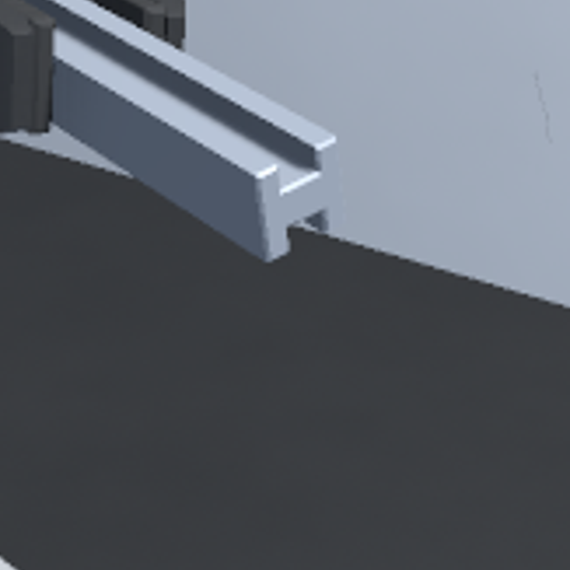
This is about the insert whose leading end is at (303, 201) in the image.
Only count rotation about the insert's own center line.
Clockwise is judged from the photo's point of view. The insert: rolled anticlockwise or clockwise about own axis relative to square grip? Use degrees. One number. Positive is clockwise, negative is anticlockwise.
-15
